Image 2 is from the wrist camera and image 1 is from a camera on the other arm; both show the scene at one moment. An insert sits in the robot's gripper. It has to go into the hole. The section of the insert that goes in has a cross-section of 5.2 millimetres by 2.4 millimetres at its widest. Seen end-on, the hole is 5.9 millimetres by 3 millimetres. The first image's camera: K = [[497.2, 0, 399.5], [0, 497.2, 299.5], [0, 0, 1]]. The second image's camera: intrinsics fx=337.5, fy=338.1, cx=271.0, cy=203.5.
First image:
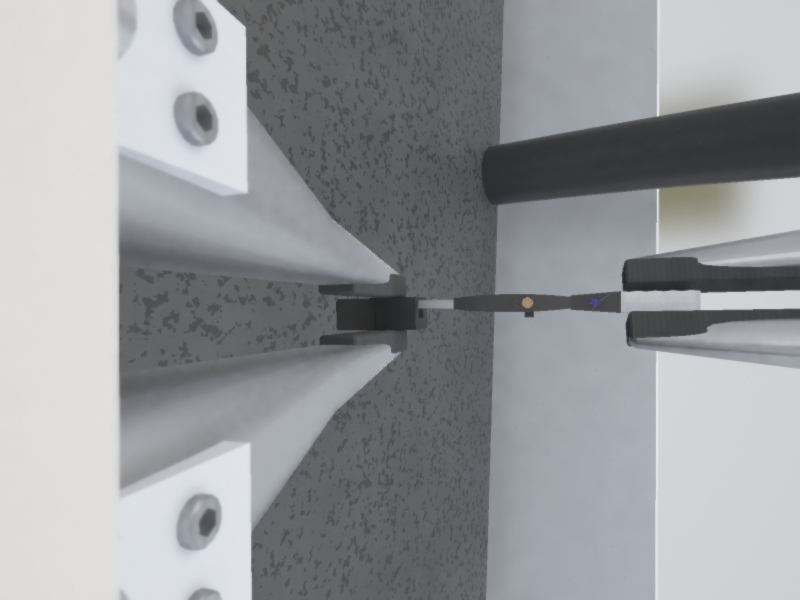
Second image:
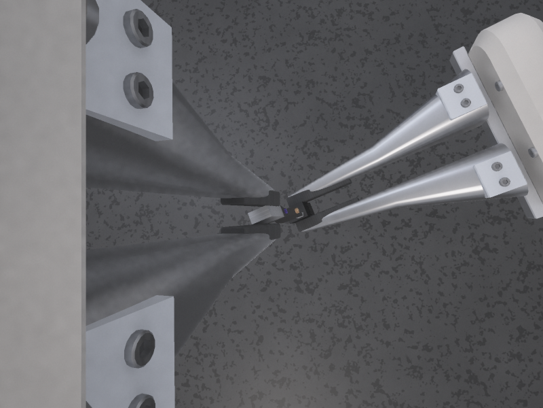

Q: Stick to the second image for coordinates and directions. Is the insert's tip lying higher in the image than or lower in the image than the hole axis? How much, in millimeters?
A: lower, 2 mm
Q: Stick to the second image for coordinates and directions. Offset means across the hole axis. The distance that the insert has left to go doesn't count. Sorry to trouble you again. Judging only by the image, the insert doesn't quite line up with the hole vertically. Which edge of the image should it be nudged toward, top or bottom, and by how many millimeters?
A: Top, 2 mm
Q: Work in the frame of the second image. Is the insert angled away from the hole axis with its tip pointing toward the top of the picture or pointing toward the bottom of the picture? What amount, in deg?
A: down, 0.7°
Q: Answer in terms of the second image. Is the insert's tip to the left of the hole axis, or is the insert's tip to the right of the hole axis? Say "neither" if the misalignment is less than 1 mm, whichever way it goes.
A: right
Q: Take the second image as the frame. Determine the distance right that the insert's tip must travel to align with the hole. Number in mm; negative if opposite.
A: -3
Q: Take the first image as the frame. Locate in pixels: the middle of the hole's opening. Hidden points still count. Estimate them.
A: (421, 312)
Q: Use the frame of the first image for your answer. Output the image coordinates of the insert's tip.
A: (420, 304)
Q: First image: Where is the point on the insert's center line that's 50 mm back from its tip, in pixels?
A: (613, 302)
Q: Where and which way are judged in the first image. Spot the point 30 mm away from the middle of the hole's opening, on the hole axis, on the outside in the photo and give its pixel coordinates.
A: (530, 311)
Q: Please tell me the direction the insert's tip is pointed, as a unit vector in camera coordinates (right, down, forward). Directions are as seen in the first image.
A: [-0.95, 0.01, 0.31]
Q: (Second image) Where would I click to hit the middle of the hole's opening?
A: (295, 212)
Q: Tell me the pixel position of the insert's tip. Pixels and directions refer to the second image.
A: (300, 215)
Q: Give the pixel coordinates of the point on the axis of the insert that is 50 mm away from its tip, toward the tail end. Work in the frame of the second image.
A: (273, 215)
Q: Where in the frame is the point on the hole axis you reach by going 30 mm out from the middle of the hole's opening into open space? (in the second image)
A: (281, 212)
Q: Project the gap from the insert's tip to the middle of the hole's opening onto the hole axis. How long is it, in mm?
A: 0 mm
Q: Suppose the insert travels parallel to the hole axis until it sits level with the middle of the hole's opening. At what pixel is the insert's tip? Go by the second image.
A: (300, 215)
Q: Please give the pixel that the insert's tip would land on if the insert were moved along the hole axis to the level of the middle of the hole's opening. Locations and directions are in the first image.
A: (419, 304)
